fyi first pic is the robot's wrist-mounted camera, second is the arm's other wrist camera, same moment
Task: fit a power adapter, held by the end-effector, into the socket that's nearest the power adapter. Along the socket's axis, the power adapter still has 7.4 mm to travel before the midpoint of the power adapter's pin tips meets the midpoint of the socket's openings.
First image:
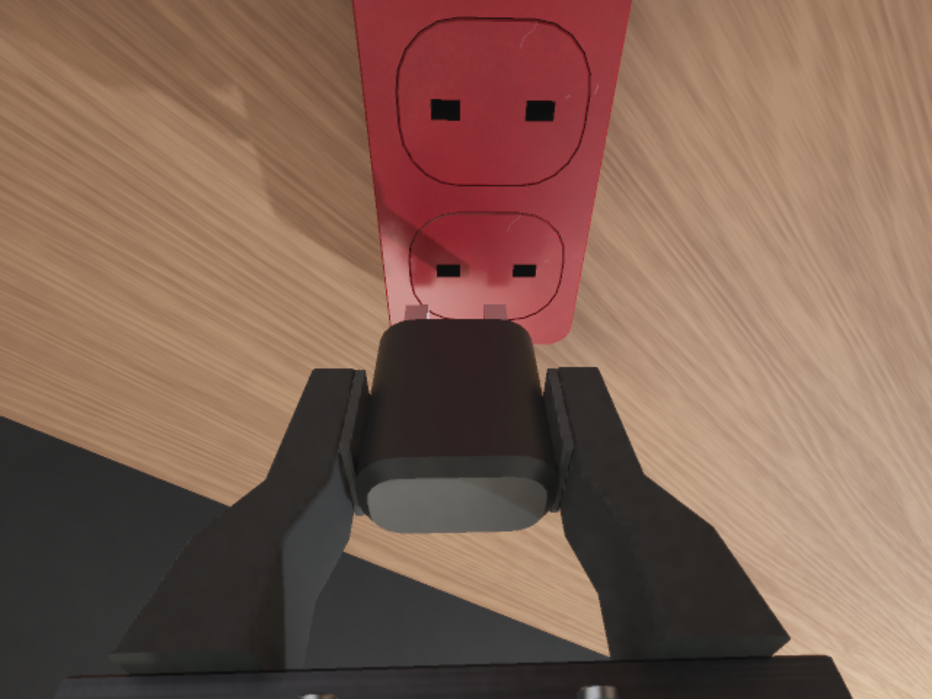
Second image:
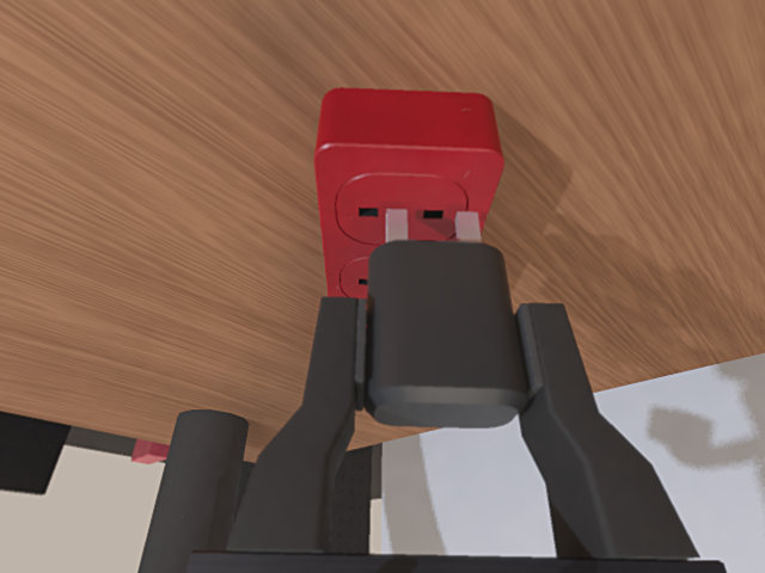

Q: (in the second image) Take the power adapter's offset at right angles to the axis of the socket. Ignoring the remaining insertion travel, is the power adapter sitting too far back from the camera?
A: No.

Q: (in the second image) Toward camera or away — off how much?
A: 7.0 mm toward the camera.

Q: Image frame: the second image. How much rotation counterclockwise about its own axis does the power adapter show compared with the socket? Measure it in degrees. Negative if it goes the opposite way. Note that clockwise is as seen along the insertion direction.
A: 0
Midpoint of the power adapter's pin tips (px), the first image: (456, 309)
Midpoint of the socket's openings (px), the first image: (486, 270)
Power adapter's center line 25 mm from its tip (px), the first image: (456, 367)
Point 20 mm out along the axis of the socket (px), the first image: (490, 311)
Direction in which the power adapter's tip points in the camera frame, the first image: [-0.03, -0.66, 0.75]
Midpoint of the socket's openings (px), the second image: (400, 213)
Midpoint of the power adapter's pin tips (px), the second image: (431, 213)
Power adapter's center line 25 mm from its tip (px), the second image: (435, 279)
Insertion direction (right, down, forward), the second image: [0.02, -0.84, 0.55]
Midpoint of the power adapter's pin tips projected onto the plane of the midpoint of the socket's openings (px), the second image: (430, 196)
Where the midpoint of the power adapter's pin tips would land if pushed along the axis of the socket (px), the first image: (455, 295)

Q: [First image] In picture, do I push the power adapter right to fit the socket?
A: Yes

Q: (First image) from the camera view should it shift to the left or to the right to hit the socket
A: to the right
